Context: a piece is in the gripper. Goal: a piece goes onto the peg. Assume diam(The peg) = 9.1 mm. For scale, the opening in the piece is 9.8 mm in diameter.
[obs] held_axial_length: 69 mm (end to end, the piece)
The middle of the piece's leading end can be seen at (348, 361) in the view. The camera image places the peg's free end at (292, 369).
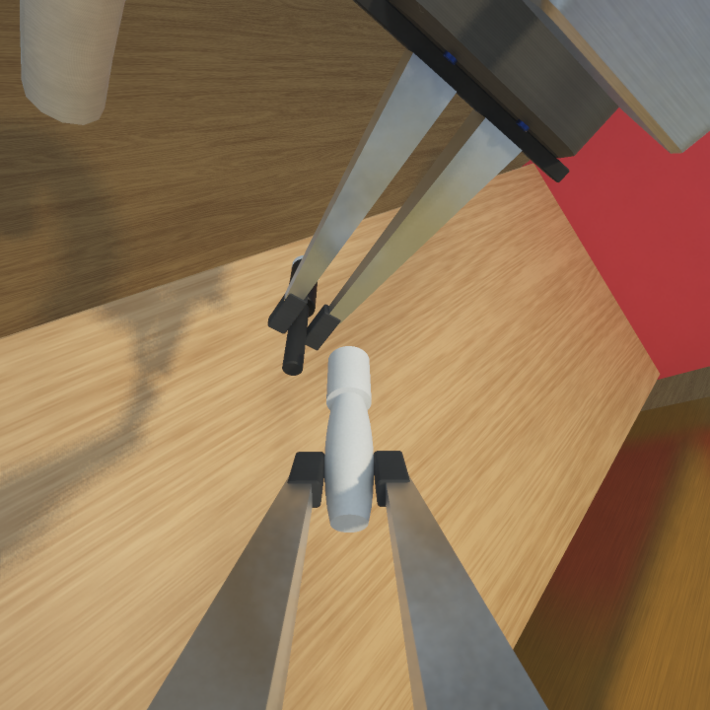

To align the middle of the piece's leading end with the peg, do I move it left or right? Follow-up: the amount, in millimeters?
Left, 23.3 mm
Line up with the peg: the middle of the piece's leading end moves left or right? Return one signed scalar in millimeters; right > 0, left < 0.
-23.3
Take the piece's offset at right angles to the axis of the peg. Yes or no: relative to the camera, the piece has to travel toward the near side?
No
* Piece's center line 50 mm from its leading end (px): (349, 468)
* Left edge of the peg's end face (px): (283, 368)
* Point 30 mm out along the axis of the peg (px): (285, 423)
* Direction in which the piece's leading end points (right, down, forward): [-0.01, -0.68, 0.73]
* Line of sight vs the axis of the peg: 45.1 deg
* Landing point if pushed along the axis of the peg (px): (348, 346)
